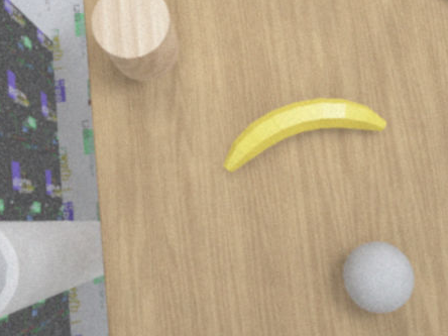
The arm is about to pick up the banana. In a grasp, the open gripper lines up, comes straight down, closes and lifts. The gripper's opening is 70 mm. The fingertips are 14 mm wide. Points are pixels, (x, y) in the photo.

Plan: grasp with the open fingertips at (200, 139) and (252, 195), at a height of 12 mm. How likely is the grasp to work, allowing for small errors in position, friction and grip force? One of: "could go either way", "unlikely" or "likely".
unlikely
